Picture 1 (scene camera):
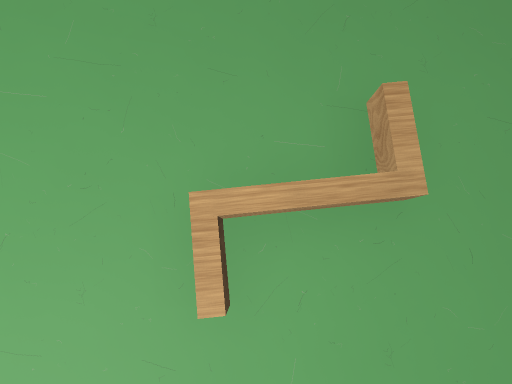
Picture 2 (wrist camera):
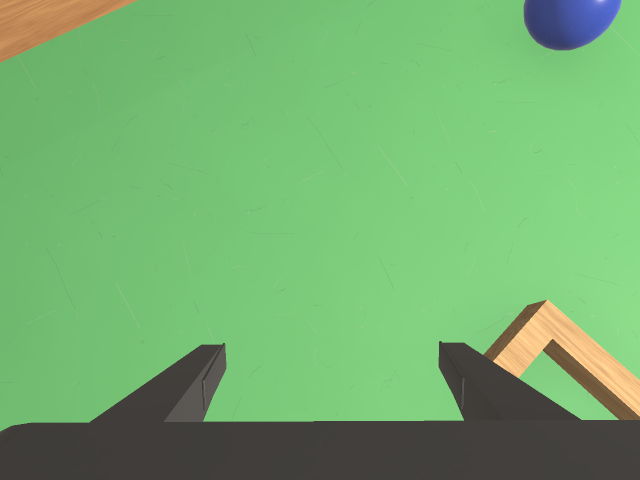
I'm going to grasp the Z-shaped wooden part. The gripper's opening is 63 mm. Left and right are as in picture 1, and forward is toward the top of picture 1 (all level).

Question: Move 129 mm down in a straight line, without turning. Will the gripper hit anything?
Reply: No.
